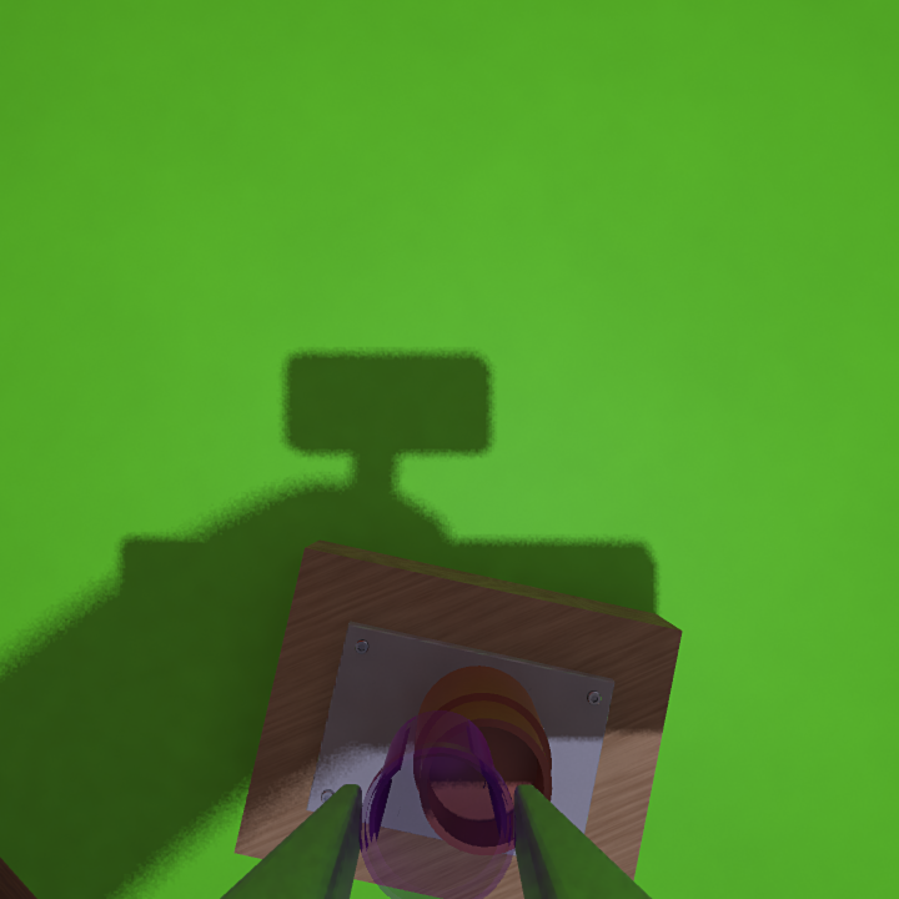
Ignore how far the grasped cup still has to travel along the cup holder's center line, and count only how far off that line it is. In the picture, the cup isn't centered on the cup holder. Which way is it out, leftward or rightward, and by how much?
Leftward, 10.3 mm

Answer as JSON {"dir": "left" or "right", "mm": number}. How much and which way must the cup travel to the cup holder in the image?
{"dir": "right", "mm": 10.3}

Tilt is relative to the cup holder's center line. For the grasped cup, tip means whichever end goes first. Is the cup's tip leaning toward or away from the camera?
It's leaning away from the camera.

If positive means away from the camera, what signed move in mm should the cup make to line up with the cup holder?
+12.2 mm

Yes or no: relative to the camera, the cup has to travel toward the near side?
No
